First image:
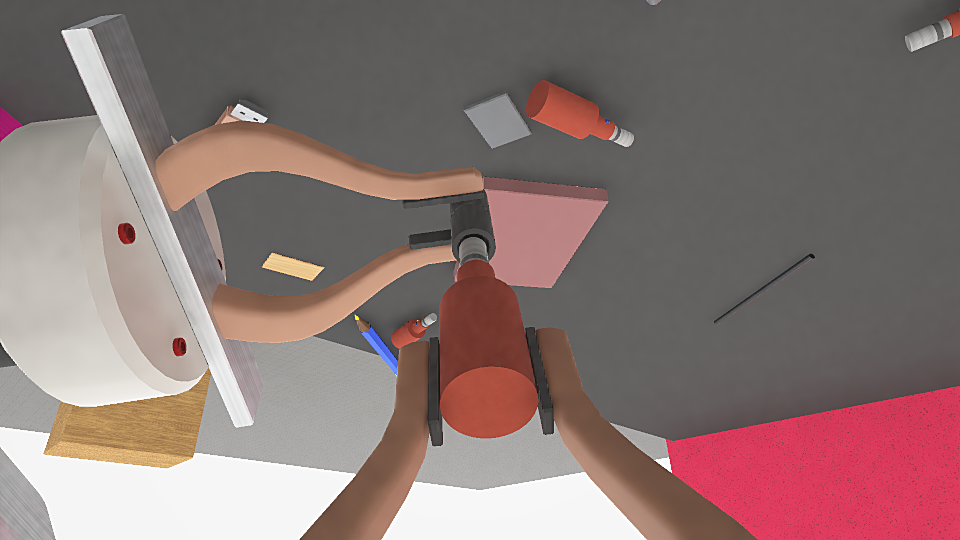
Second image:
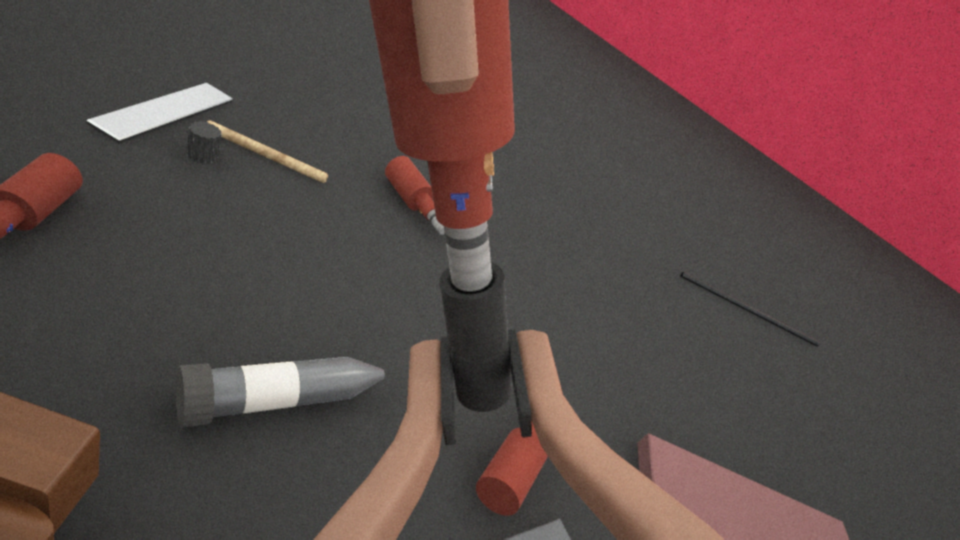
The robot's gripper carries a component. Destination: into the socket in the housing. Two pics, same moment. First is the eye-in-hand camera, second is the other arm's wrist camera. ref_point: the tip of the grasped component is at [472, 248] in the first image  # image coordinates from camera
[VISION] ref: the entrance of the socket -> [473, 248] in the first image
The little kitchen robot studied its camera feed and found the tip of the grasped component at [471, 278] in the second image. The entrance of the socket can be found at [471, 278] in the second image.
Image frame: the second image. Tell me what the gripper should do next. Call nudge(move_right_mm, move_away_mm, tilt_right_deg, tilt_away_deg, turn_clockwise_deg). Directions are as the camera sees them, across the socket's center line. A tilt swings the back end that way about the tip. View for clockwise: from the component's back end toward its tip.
nudge(0.0, 0.3, 0, 0, 0)
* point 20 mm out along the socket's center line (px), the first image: [478, 292]
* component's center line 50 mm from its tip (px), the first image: [487, 384]
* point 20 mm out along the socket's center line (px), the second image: [460, 175]
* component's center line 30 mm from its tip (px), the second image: [452, 111]
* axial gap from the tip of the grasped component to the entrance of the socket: 0.2 mm
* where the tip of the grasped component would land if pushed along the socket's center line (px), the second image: [471, 279]
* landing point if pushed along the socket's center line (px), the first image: [472, 248]
